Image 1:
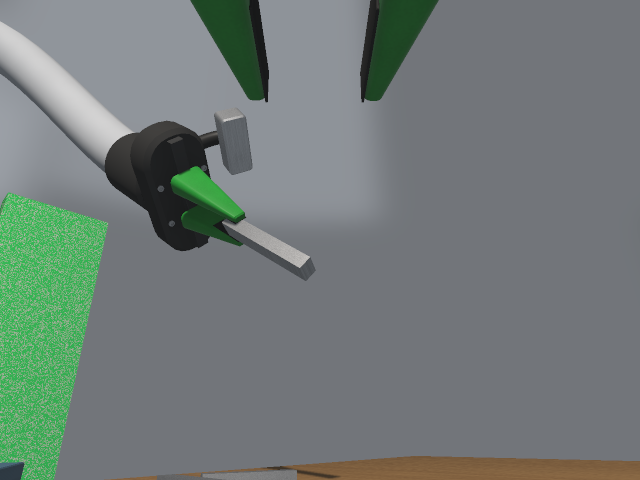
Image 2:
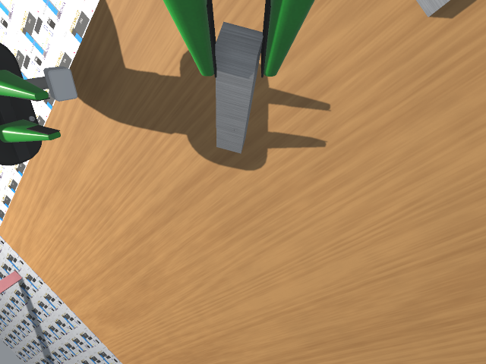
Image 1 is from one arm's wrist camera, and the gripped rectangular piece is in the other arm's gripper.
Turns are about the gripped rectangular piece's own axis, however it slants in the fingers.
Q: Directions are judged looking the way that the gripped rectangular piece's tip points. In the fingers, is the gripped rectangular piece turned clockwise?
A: Yes
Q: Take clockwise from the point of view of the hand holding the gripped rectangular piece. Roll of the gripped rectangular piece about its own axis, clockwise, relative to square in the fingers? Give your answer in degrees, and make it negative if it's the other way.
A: 15.0
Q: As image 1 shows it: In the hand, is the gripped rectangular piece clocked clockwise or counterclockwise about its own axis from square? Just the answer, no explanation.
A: Counterclockwise
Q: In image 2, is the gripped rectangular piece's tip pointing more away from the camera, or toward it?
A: Away
